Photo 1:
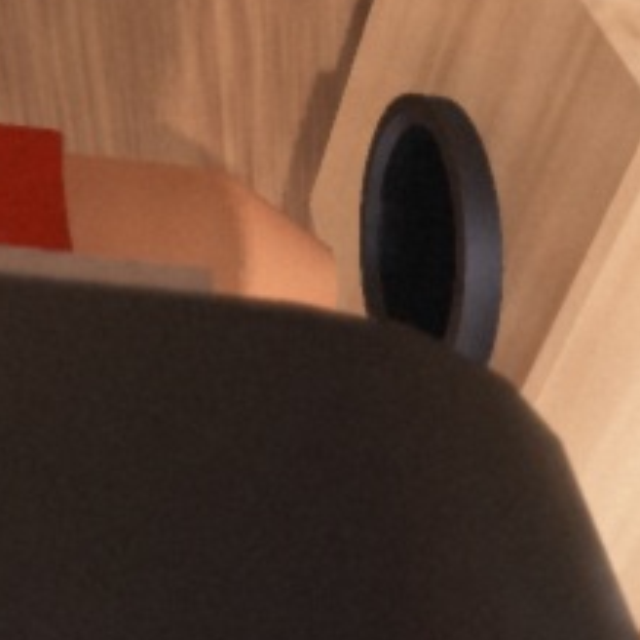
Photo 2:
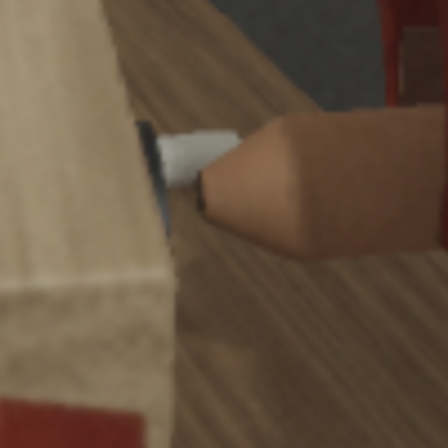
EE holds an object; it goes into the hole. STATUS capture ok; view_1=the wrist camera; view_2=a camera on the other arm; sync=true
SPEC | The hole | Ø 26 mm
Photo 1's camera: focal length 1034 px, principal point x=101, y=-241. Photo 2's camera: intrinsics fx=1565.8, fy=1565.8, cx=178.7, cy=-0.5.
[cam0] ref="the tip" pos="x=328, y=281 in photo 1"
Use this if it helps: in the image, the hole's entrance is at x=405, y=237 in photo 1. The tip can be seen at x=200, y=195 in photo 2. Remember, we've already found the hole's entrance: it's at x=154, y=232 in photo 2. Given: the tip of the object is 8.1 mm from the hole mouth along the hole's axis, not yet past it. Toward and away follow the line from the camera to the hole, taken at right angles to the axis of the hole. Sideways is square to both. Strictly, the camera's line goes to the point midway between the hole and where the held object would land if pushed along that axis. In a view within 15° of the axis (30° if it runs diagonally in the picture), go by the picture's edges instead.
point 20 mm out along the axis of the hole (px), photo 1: x=240, y=218
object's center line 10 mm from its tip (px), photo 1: x=246, y=272
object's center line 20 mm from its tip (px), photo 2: x=327, y=185
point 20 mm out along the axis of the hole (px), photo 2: x=286, y=223
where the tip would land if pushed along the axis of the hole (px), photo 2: x=147, y=199
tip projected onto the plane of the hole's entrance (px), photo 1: x=393, y=288
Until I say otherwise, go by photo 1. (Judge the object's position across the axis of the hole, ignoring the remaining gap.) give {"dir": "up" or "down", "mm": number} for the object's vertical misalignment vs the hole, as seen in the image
{"dir": "down", "mm": 5.7}
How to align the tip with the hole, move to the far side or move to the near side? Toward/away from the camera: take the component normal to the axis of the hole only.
near side
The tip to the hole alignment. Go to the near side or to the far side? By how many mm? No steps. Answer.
4.0 mm to the near side
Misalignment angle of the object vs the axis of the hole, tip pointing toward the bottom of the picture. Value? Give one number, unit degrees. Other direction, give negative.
-1
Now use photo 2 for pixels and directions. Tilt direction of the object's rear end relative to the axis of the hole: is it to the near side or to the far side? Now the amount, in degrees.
0 deg
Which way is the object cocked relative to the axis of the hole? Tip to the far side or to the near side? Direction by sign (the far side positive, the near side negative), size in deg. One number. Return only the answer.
0
